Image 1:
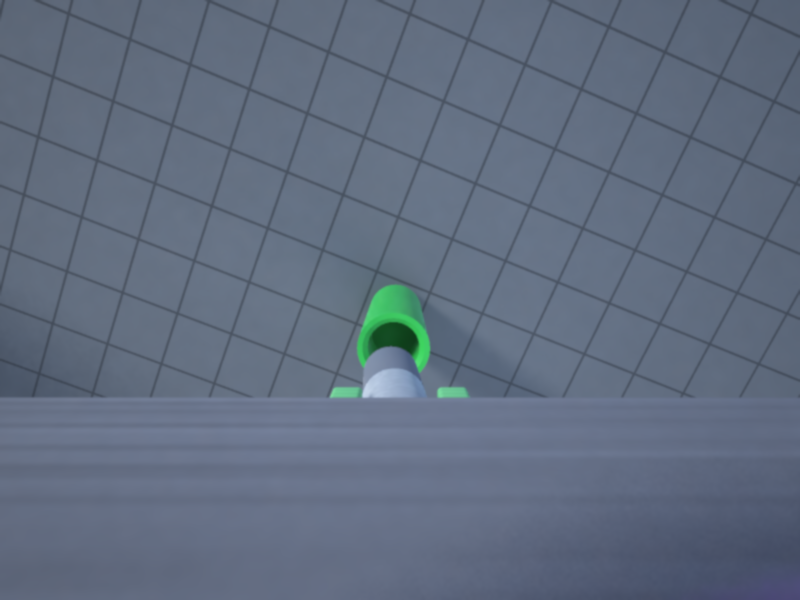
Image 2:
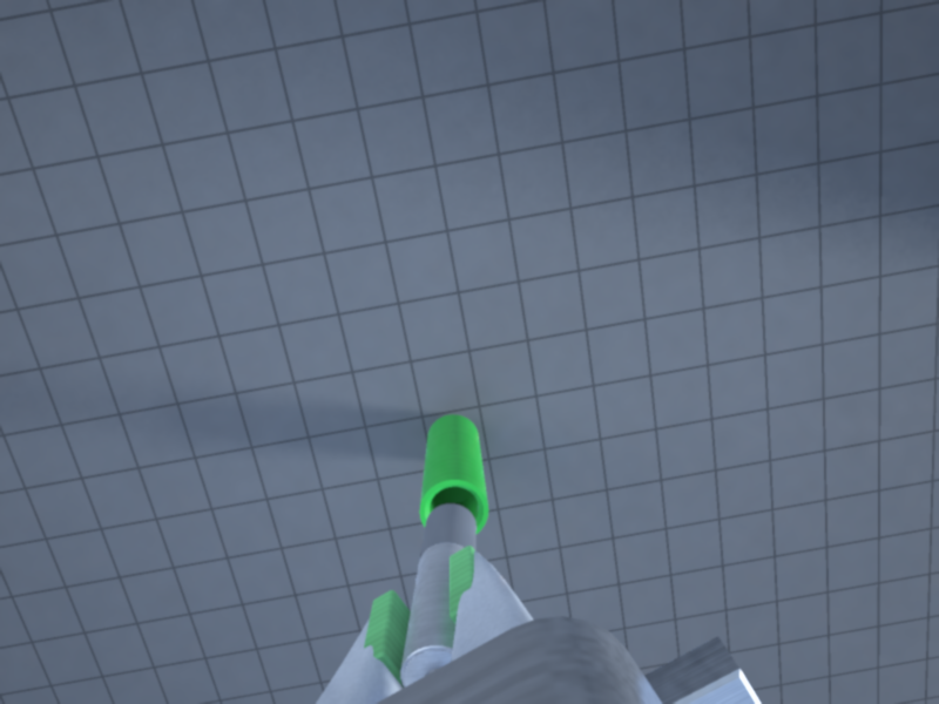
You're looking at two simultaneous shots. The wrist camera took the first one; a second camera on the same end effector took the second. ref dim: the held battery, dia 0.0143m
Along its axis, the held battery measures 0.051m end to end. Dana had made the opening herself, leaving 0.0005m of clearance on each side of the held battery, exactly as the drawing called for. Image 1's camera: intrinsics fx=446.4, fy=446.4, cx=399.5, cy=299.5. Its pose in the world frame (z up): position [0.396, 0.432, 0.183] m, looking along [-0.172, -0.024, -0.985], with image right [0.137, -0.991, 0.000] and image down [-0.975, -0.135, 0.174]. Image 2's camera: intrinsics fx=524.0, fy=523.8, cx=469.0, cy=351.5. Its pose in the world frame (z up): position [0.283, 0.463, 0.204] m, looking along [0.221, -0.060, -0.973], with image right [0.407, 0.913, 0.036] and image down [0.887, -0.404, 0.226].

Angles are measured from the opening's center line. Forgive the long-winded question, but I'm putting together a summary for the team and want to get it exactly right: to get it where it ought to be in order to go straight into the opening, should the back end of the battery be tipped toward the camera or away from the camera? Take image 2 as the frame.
Toward

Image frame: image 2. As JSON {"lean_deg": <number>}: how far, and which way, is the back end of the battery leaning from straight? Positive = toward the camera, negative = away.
{"lean_deg": -2}

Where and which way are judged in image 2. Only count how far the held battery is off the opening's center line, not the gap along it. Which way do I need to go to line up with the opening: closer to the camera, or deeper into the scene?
Deeper into the scene.

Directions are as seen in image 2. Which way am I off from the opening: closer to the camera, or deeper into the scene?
Closer to the camera.

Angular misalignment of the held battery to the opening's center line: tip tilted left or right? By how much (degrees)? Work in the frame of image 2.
3 deg right

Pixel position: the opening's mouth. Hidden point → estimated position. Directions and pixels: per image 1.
(393, 348)

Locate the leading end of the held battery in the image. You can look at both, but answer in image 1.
(390, 372)

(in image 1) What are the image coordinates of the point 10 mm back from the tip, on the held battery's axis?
(392, 386)

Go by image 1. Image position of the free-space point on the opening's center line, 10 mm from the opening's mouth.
(393, 359)

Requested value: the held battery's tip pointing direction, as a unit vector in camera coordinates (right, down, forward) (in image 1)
[-0.06, -0.17, 0.98]

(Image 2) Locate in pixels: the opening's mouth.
(454, 511)

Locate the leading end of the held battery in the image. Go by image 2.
(450, 525)

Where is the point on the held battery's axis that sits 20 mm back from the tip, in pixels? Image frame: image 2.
(446, 572)

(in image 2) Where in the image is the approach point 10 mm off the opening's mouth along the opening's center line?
(454, 529)

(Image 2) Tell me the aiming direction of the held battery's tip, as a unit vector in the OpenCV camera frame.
[0.02, -0.26, 0.96]

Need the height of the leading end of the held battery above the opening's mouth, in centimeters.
1.24

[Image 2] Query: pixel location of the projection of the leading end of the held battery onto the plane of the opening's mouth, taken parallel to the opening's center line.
(450, 503)

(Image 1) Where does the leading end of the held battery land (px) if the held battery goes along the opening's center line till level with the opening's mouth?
(391, 358)

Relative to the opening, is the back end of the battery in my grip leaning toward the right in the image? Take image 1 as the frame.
Yes

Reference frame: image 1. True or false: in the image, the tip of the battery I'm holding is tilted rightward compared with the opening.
False
